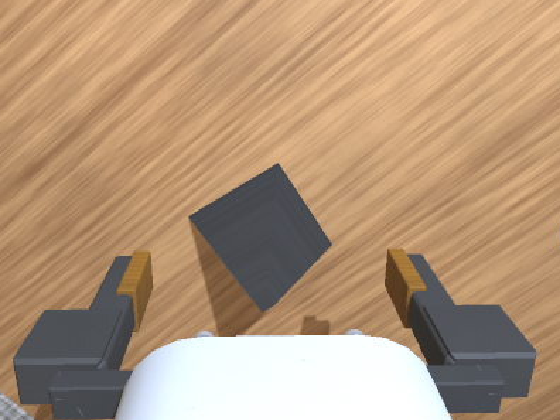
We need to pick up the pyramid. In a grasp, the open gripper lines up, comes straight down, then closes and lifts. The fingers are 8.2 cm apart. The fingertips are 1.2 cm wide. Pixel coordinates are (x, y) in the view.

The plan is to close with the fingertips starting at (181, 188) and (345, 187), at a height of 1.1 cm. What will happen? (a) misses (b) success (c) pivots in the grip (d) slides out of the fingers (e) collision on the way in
d
